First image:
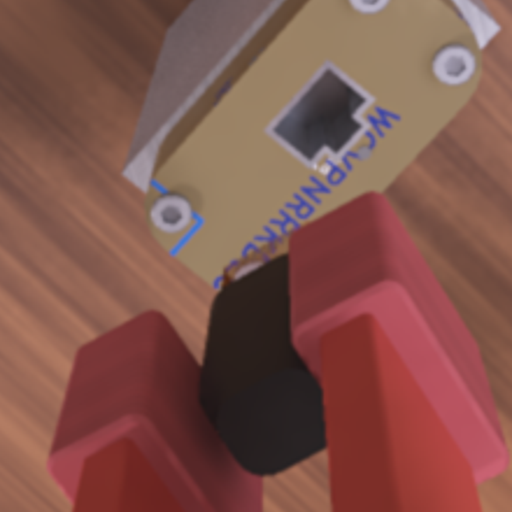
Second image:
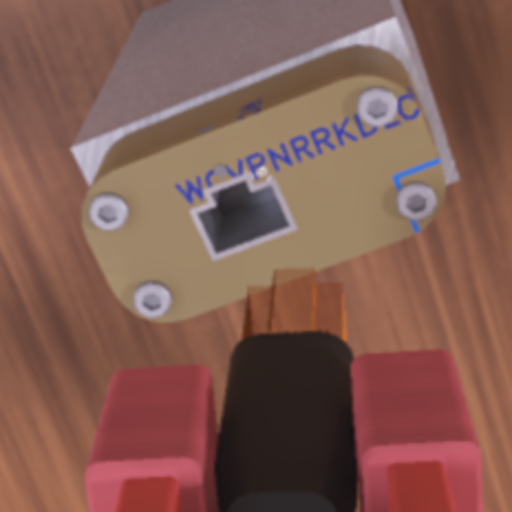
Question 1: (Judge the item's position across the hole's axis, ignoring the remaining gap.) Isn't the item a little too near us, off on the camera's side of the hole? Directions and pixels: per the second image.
Yes
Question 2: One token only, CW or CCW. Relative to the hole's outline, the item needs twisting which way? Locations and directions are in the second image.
CCW
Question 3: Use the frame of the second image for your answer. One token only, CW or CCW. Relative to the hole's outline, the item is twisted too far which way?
CW
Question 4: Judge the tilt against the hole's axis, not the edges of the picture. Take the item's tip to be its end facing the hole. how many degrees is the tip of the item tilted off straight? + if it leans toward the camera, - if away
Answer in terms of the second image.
+4°
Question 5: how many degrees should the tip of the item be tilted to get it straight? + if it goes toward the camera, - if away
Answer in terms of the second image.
-4°
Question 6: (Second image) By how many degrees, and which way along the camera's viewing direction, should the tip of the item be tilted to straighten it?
4° away from the camera
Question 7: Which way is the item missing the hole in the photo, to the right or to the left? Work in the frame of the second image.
It's missing it to the right.
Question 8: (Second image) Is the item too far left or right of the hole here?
right
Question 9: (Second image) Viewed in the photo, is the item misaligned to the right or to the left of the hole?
Right
